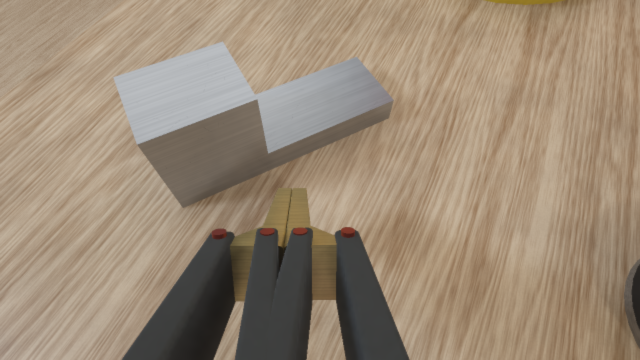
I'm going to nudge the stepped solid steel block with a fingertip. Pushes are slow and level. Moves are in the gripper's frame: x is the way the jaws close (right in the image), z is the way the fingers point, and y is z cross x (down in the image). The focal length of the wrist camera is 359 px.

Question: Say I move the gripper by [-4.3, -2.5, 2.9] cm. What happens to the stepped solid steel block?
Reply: It slides, and turns clockwise by about 15° (seen from above).
